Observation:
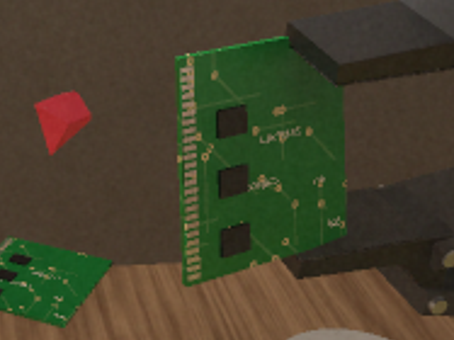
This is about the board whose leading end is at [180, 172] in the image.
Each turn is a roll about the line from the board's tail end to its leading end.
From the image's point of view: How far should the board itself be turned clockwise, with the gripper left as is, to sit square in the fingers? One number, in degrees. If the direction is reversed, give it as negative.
18

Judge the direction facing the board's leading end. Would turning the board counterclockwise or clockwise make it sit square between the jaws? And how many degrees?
clockwise, 18°
